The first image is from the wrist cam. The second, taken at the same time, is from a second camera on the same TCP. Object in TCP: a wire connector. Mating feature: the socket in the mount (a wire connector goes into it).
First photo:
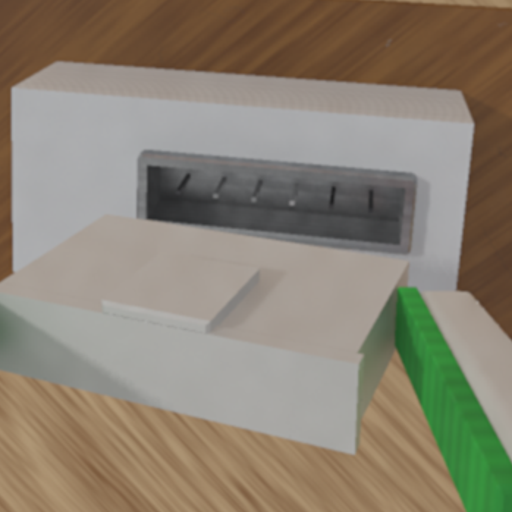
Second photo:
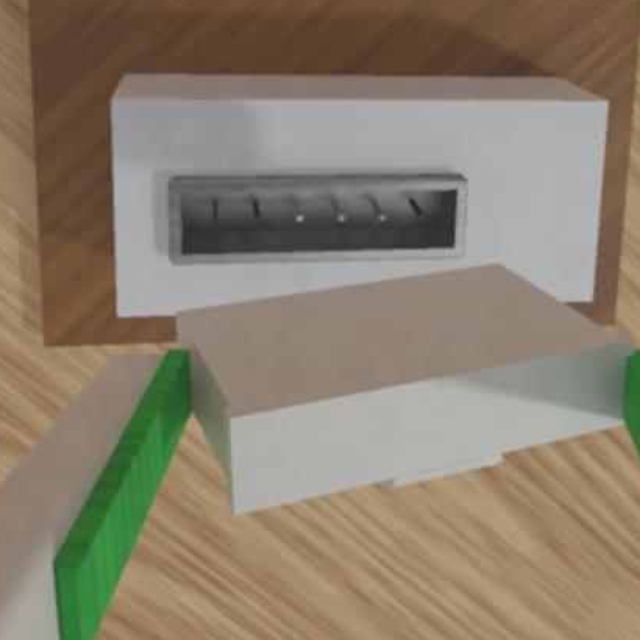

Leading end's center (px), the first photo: (248, 267)
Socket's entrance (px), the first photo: (271, 204)
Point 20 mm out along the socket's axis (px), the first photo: (256, 253)
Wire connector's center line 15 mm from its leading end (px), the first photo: (199, 317)
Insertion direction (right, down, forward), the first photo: [0.18, -0.23, 0.96]
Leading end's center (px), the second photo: (347, 319)
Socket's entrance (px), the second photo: (321, 221)
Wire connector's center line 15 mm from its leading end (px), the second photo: (399, 371)
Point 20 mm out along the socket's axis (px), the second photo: (338, 267)
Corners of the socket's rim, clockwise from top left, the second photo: (179, 192), (458, 189), (455, 248), (180, 255)
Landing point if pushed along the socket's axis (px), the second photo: (320, 238)
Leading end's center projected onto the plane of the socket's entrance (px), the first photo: (273, 189)
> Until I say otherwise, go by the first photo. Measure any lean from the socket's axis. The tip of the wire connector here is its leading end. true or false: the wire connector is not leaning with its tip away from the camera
true
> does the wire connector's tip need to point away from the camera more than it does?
yes
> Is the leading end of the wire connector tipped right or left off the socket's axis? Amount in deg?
12.7 degrees right
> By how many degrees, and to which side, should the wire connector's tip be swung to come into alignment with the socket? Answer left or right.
12.7 degrees, left
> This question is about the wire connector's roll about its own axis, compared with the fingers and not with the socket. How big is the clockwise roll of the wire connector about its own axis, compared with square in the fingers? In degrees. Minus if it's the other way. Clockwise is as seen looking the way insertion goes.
0.0
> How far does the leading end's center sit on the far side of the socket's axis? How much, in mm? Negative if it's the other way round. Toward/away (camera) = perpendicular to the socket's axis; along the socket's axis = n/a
-2.4
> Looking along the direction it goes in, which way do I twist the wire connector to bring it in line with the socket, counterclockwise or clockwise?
Twist it 2.1° clockwise.
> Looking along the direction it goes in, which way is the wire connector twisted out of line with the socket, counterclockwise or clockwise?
It's twisted 2.1° counterclockwise out of line.
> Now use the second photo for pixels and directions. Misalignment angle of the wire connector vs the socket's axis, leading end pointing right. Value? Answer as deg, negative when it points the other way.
-12.6
